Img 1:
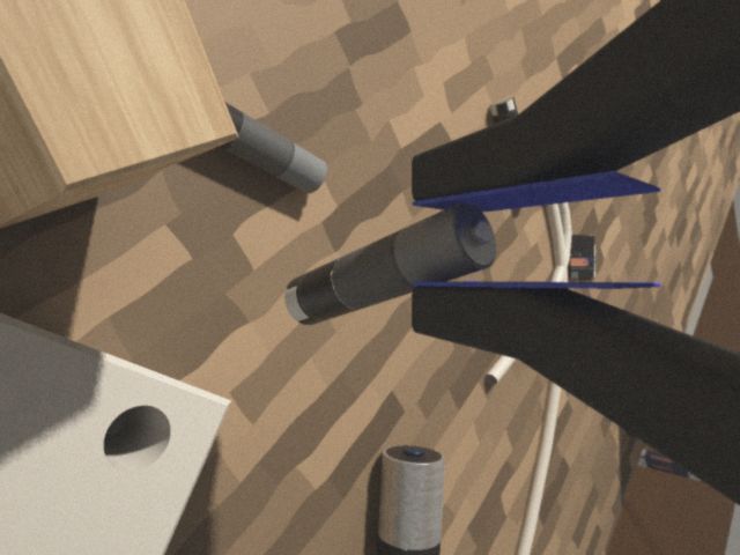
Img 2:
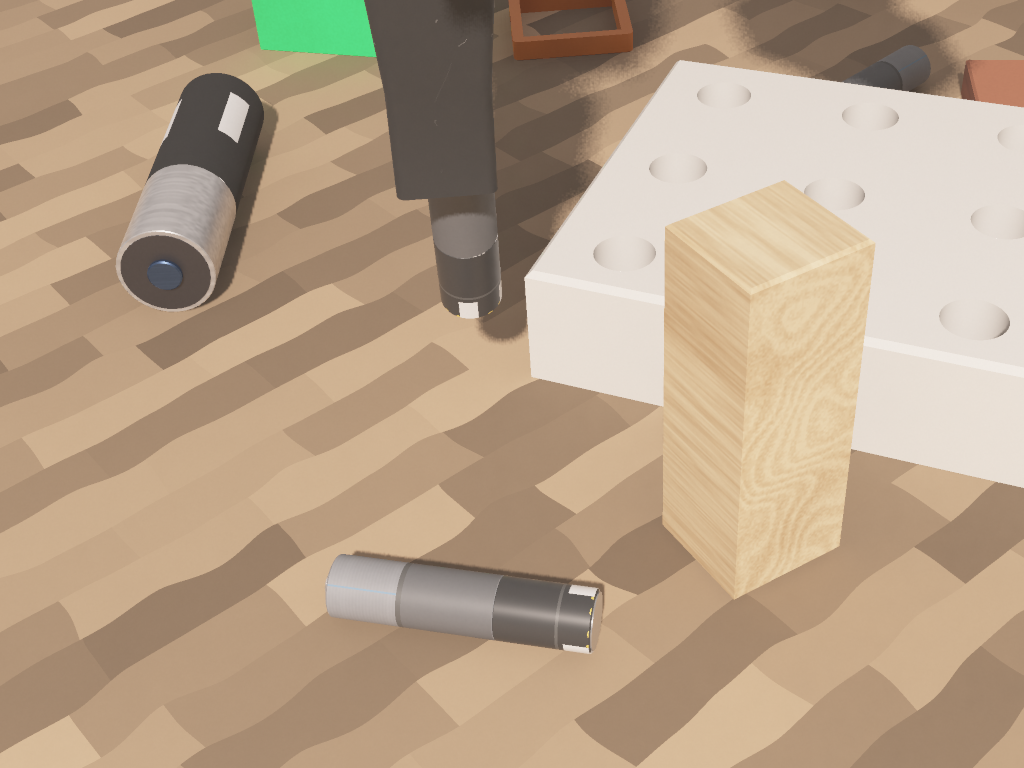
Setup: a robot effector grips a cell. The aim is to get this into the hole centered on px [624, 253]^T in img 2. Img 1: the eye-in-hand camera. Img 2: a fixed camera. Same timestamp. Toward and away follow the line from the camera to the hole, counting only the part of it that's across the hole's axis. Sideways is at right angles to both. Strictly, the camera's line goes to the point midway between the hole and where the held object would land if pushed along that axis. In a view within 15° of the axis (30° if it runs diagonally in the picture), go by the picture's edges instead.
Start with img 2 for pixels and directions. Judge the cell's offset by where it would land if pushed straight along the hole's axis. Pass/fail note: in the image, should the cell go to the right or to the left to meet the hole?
To the right
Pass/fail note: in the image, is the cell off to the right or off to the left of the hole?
Off to the left
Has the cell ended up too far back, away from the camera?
No
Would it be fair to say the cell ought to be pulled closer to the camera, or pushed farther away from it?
pushed
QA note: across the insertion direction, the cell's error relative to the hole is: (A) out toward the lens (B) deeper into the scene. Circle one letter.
A
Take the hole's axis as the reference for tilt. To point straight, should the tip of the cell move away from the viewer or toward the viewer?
toward
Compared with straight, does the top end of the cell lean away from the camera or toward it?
toward
